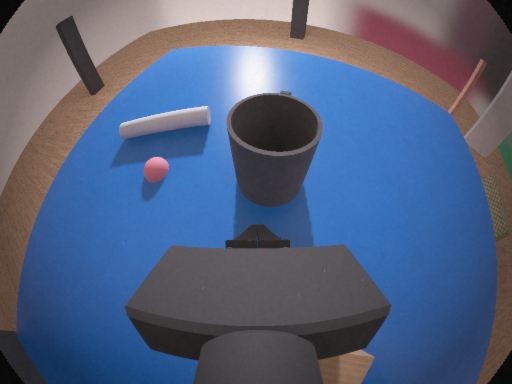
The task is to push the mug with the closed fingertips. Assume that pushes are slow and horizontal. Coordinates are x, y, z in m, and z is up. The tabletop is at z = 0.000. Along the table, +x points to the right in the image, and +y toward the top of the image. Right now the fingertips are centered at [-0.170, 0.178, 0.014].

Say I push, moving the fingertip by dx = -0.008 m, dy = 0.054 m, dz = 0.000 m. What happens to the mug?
It slides, and turns clockwise by about 15° (seen from above).
